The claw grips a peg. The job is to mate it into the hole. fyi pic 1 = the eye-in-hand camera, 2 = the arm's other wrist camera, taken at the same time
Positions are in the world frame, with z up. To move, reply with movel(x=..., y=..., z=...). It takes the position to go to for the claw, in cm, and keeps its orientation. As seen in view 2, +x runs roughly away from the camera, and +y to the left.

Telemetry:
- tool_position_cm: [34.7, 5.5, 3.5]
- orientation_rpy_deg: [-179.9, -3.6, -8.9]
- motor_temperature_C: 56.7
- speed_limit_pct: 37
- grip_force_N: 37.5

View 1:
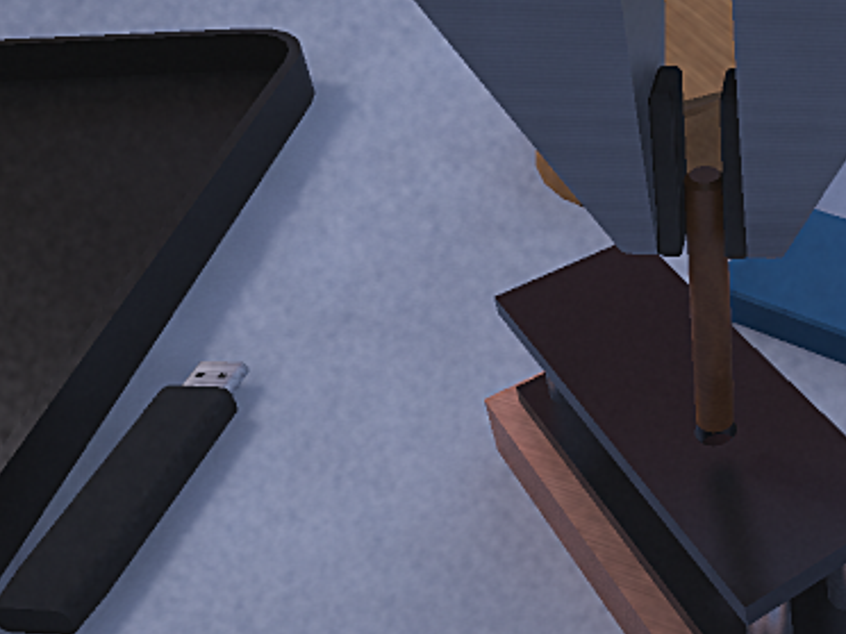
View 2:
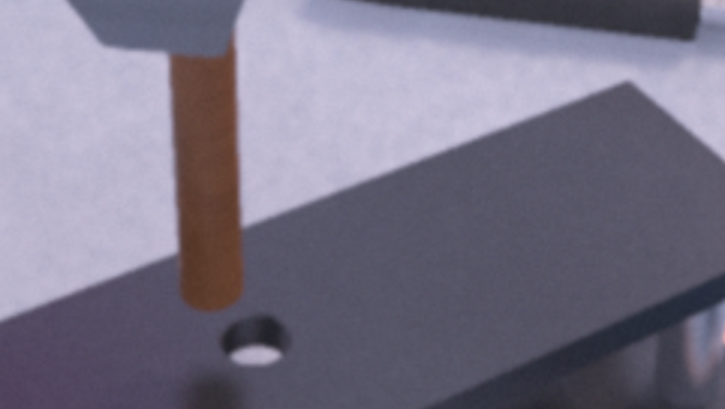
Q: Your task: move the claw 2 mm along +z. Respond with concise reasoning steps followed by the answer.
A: Now at [34.7, 5.5, 3.5]
Move by [0.0, 0.0, 0.2]
x: 34.7 + 0.0 = 34.7
y: 5.5 + 0.0 = 5.5
z: 3.5 + 0.2 = 3.7
Final answer: movel(x=34.7, y=5.5, z=3.7)

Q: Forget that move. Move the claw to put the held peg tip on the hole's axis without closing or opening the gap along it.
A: movel(x=34.7, y=5.2, z=3.5)
